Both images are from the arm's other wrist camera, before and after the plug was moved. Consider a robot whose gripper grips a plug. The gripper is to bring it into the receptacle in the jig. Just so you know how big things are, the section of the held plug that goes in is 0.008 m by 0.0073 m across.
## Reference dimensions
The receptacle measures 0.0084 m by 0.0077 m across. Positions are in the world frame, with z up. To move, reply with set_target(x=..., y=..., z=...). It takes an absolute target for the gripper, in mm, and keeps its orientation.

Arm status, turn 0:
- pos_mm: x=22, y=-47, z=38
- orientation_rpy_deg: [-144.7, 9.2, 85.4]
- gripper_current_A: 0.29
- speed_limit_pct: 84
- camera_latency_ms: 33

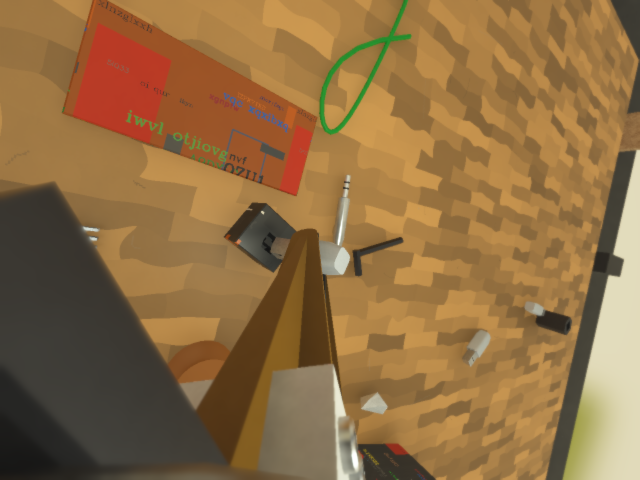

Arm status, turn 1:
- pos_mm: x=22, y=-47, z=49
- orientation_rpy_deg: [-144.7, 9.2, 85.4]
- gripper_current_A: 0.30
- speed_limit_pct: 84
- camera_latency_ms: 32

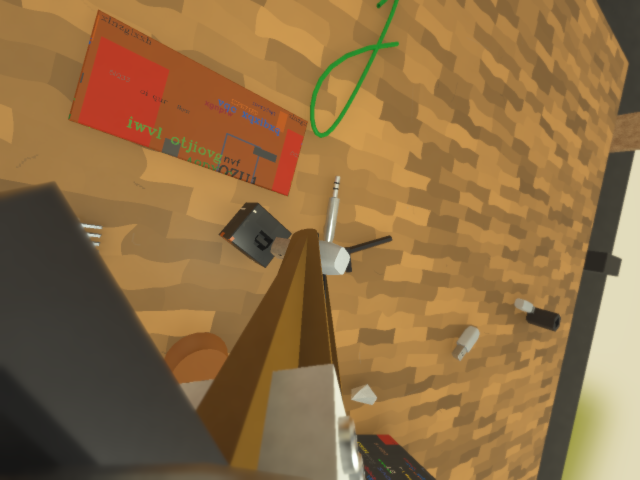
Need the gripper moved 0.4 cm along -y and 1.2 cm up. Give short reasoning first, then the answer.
Now at x=22, y=-47, z=49
Move by x=0, y=-4, z=12
x: 22 + 0 = 22
y: -47 - 4 = -51
z: 49 + 12 = 61
Answer: set_target(x=22, y=-51, z=61)
